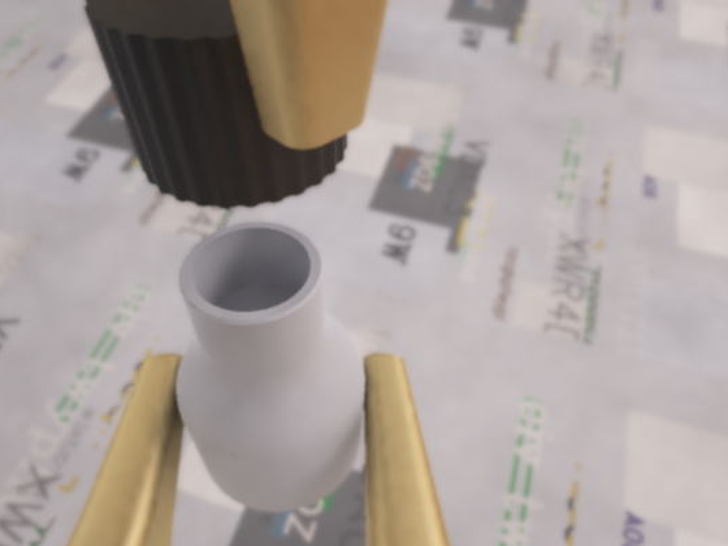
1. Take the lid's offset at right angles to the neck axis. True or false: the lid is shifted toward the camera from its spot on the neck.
False

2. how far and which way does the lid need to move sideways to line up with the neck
1.6 mm left

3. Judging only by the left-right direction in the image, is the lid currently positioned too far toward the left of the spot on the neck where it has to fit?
No

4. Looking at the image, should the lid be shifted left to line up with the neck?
Yes

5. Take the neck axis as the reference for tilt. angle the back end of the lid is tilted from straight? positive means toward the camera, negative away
-2°

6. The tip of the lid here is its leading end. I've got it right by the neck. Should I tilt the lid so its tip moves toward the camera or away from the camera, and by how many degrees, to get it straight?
Tip away from the camera, 2°
